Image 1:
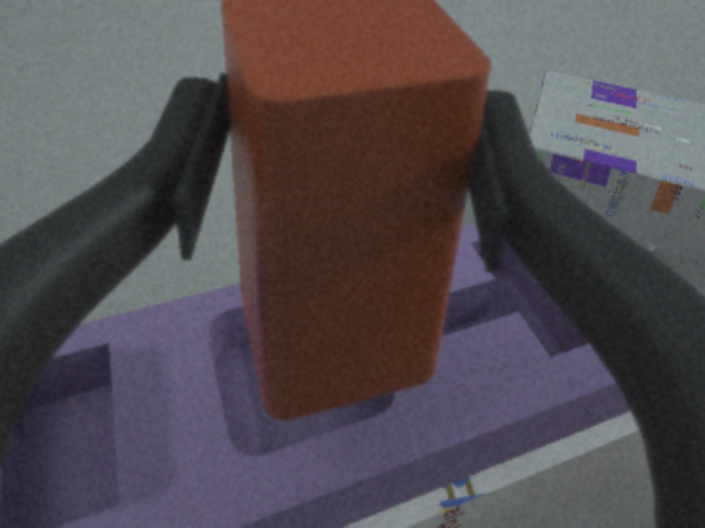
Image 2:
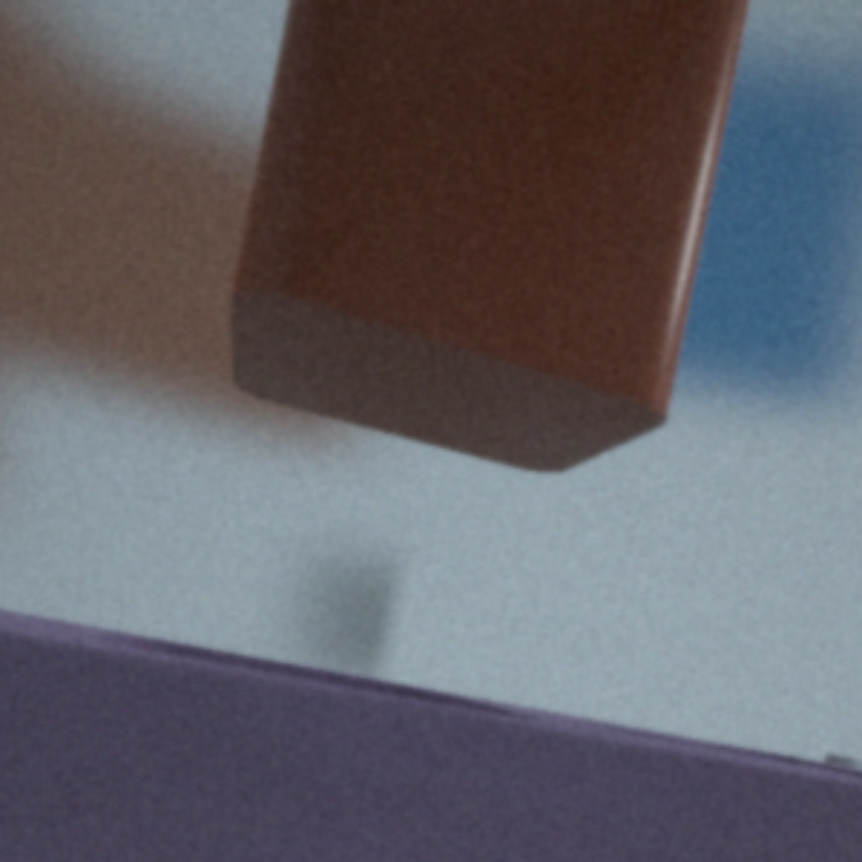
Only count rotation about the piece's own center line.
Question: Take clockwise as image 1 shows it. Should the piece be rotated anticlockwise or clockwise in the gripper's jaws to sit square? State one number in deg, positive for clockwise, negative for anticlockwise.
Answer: 18
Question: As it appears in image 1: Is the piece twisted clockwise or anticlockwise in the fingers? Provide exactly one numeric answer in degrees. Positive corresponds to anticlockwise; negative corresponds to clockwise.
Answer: 18
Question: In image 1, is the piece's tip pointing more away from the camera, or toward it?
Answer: away
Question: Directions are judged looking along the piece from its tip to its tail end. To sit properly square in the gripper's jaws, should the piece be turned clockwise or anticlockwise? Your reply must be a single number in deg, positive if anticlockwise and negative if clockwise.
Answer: 18
